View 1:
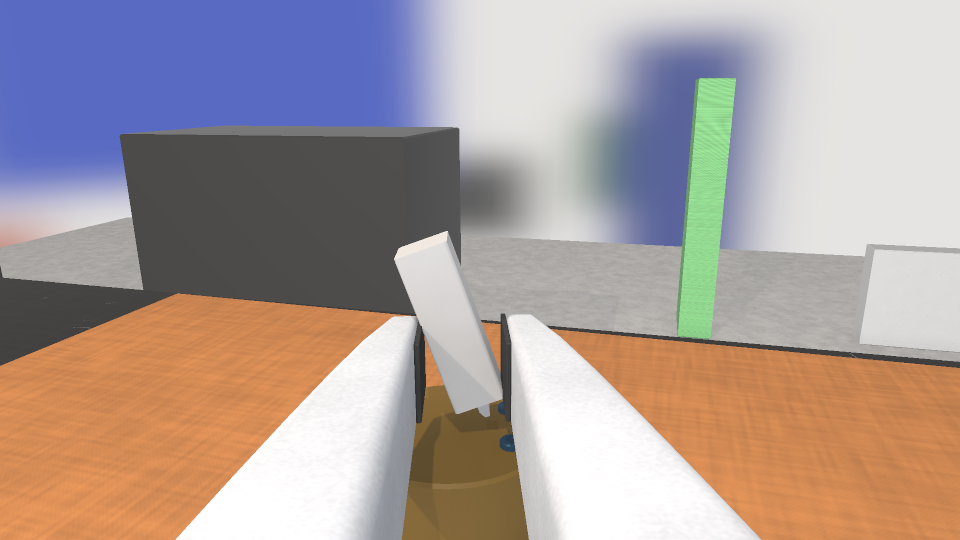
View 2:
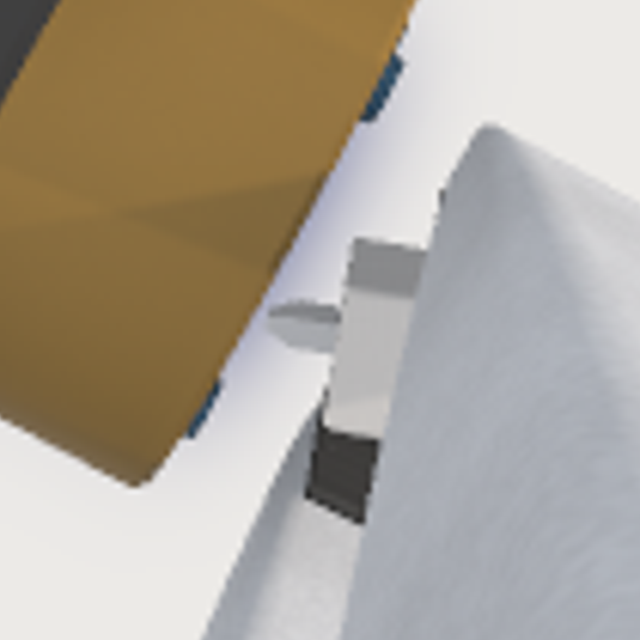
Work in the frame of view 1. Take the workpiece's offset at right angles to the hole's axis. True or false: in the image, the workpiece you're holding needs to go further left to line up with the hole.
False

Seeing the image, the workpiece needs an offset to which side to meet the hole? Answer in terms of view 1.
The right

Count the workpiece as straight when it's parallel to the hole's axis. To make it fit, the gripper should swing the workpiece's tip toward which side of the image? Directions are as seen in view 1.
Left
